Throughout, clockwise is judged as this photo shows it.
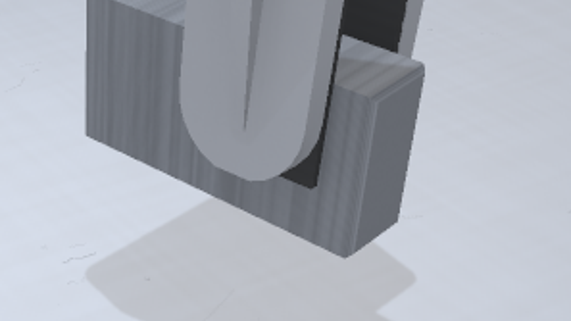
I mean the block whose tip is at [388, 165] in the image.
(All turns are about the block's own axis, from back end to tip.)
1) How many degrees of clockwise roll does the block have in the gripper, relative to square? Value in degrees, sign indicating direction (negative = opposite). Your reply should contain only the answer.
-5
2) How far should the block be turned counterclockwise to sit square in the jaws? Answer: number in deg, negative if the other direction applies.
-5
